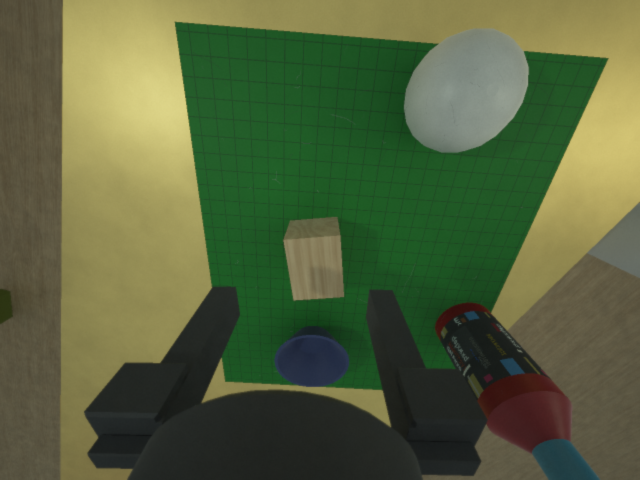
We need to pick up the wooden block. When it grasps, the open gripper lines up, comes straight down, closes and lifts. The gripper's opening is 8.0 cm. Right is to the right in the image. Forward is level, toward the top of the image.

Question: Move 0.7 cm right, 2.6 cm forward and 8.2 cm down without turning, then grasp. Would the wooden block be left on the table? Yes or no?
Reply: Yes

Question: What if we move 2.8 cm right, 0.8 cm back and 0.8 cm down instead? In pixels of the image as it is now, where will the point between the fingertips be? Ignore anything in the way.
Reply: [346, 305]
